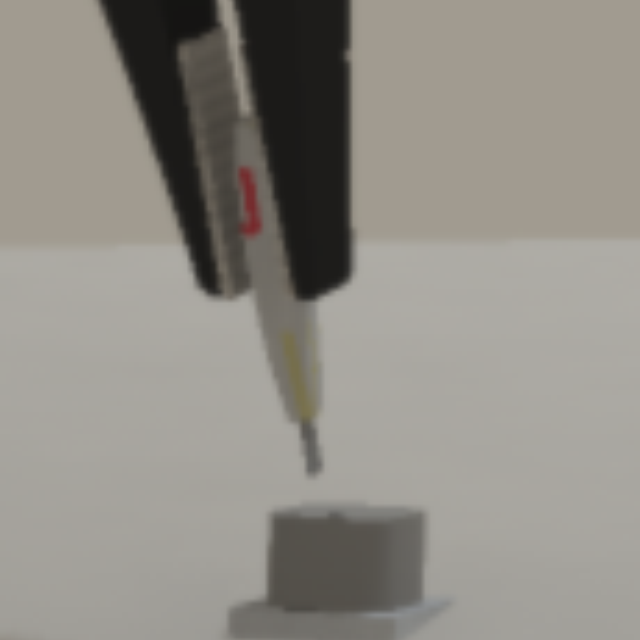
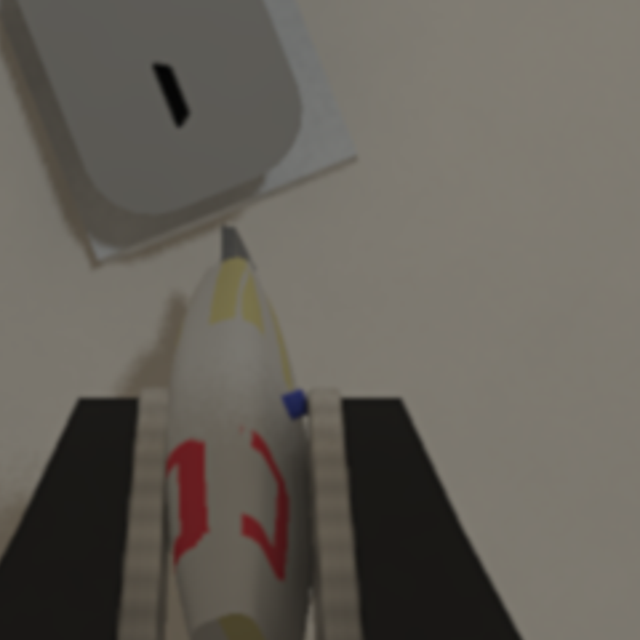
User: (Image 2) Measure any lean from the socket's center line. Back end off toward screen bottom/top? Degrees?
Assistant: Toward screen bottom, 17°
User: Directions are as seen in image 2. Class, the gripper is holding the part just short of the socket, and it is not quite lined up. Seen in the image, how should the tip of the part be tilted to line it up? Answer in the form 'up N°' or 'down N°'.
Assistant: down 17°
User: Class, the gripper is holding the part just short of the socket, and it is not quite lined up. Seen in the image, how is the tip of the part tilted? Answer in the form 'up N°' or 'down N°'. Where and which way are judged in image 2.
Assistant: up 17°
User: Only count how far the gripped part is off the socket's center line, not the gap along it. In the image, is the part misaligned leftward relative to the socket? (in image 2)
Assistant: No
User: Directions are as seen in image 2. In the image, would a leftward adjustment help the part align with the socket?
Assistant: Yes
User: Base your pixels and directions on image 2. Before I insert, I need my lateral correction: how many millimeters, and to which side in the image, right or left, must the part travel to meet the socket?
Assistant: 4.4 mm, left
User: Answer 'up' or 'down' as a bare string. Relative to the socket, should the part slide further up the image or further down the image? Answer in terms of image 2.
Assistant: up
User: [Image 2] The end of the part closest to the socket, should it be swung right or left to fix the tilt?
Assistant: It should be swung left.
